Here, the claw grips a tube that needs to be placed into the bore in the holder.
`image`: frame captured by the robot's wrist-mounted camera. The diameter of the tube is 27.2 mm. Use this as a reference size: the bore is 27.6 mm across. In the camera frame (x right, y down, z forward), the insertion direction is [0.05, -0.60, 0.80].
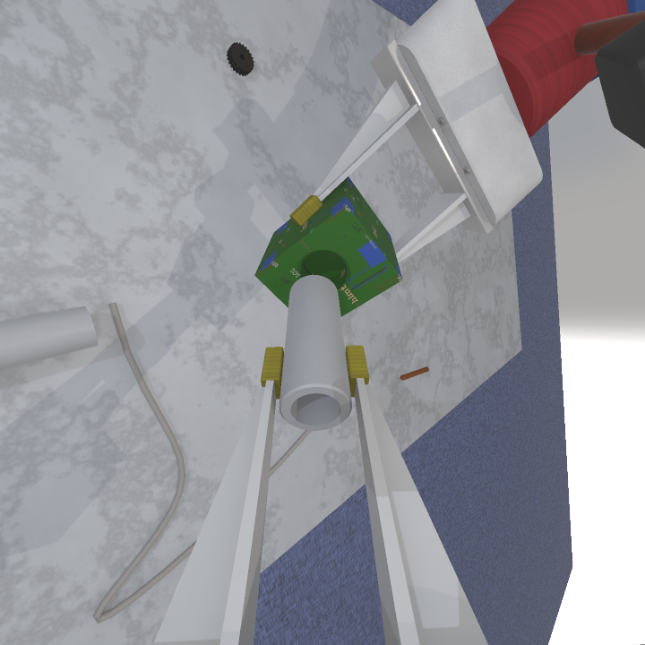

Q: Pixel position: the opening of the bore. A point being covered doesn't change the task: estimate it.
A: (323, 275)
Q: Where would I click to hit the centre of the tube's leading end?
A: (313, 296)
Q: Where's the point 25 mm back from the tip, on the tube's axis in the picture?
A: (314, 323)
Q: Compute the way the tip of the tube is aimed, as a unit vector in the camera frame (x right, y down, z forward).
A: [-0.04, -0.60, 0.80]
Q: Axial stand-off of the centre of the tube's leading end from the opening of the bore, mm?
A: 12.9 mm
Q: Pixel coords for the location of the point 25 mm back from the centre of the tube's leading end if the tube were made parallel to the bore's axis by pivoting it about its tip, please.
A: (310, 323)
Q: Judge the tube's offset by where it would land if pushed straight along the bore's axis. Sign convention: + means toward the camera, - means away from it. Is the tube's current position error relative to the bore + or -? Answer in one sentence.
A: The error is -.
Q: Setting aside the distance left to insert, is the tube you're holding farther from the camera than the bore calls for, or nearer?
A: Farther
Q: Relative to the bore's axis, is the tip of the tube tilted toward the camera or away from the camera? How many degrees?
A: away, 1 degree
